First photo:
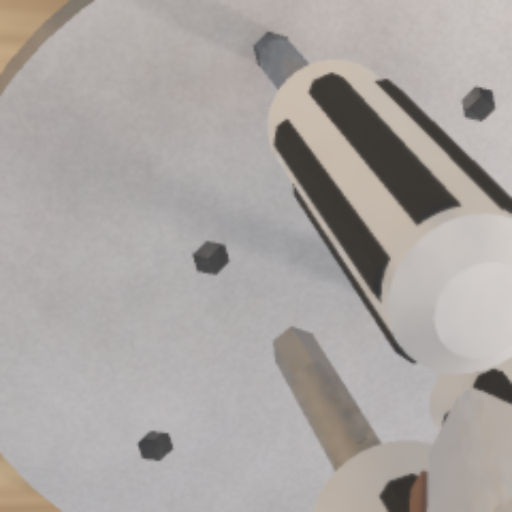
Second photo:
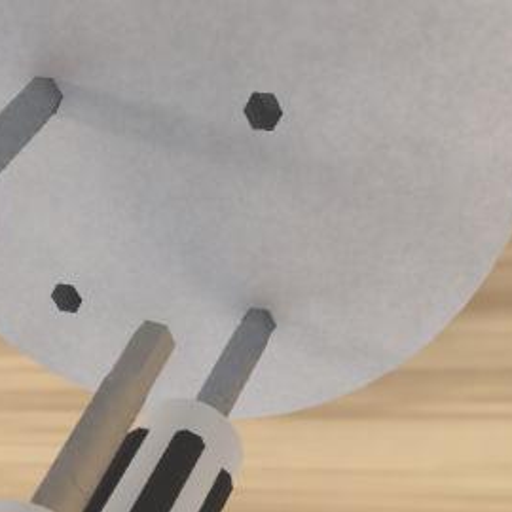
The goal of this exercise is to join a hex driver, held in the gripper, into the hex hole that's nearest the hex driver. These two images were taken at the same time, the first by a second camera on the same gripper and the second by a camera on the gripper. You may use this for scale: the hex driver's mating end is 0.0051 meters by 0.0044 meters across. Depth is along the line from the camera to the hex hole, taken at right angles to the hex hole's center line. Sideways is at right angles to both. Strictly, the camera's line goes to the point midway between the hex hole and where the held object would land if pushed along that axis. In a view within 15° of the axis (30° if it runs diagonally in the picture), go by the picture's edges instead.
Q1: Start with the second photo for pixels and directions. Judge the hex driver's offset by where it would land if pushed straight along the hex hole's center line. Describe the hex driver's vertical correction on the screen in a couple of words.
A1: Move it up
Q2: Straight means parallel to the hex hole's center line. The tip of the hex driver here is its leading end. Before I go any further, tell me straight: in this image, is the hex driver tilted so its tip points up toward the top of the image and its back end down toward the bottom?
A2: Yes
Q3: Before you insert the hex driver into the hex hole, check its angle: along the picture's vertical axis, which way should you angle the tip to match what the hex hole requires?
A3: Down
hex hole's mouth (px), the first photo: (211, 258)
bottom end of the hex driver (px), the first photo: (292, 346)
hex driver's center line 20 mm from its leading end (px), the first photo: (340, 427)
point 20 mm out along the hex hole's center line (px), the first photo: (238, 319)
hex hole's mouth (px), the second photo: (262, 111)
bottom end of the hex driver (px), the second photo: (155, 337)
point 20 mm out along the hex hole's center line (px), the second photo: (214, 182)
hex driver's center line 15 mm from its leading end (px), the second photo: (108, 418)
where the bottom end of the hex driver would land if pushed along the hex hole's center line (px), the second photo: (264, 168)
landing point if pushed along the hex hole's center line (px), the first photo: (222, 208)
